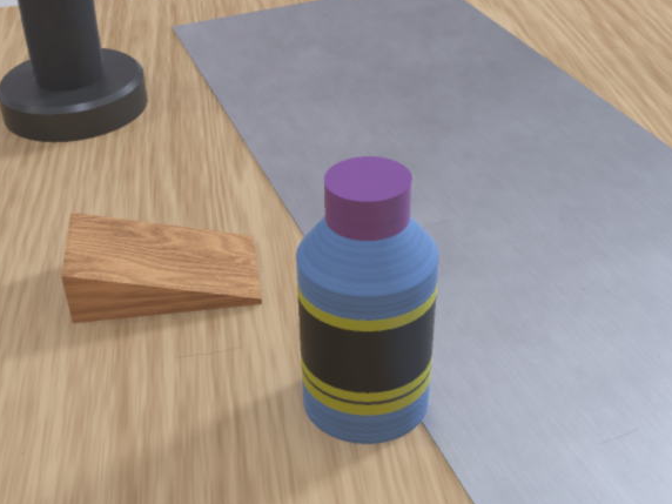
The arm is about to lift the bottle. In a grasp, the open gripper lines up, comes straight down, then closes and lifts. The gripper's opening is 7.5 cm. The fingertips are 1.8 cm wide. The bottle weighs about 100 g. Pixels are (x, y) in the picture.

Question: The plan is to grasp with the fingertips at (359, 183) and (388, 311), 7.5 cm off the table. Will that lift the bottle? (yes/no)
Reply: yes
